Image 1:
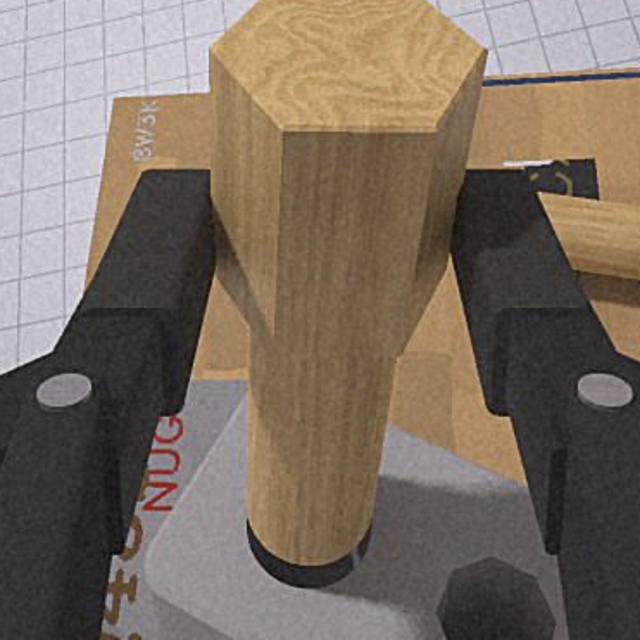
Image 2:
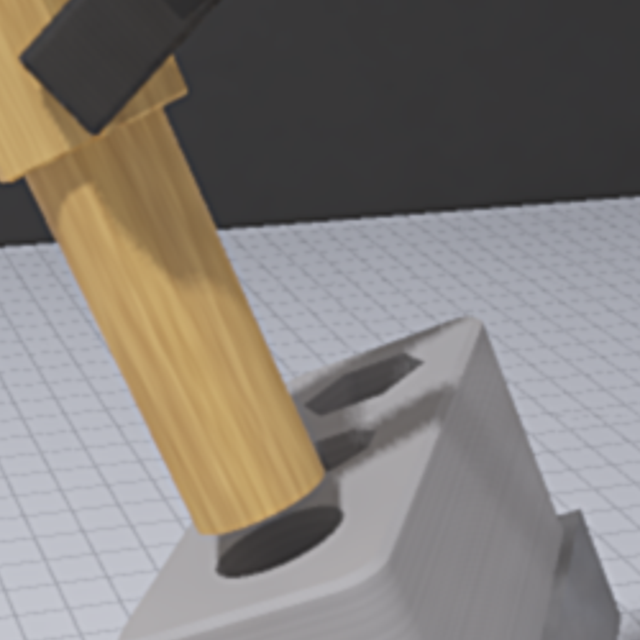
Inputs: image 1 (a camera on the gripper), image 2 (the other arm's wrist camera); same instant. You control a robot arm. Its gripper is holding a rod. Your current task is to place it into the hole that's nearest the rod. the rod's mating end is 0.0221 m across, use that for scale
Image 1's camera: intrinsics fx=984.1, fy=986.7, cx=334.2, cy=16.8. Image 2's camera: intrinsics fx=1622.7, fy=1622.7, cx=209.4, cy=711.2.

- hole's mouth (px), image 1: (309, 522)
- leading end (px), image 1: (309, 500)
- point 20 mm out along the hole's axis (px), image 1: (310, 459)
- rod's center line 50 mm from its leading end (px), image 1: (326, 315)
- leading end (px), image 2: (260, 500)
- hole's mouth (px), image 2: (279, 541)
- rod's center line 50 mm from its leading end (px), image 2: (120, 200)
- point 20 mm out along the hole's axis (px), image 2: (227, 430)
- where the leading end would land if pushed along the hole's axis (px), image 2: (279, 541)
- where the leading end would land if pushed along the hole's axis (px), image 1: (309, 522)

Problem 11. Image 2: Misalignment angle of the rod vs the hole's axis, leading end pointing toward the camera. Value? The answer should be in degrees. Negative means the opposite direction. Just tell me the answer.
3

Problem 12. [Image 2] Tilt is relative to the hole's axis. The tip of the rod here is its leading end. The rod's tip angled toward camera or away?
toward

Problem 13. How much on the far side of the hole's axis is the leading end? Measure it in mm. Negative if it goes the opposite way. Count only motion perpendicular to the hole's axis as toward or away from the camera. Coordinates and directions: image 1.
0.0
